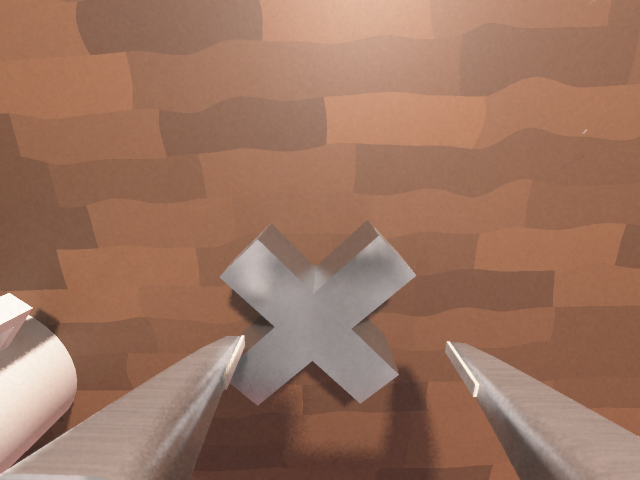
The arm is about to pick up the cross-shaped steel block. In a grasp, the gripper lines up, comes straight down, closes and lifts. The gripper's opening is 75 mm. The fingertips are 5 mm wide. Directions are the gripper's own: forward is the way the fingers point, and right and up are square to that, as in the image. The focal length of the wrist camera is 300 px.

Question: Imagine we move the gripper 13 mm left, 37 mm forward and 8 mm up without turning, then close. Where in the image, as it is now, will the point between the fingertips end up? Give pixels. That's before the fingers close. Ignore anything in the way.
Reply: [313, 283]

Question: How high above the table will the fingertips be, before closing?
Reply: 12 mm

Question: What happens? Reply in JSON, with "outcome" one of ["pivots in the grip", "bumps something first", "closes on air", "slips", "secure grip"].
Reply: {"outcome": "secure grip"}

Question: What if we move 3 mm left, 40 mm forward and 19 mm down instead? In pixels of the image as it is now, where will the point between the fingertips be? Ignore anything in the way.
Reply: [332, 328]

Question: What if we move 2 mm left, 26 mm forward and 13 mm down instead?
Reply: [335, 334]

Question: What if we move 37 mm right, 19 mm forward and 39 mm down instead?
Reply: [416, 394]

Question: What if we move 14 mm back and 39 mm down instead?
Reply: [342, 461]

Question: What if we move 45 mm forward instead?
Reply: [339, 291]

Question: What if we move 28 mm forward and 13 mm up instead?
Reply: [342, 280]

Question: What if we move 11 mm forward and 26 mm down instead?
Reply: [340, 381]
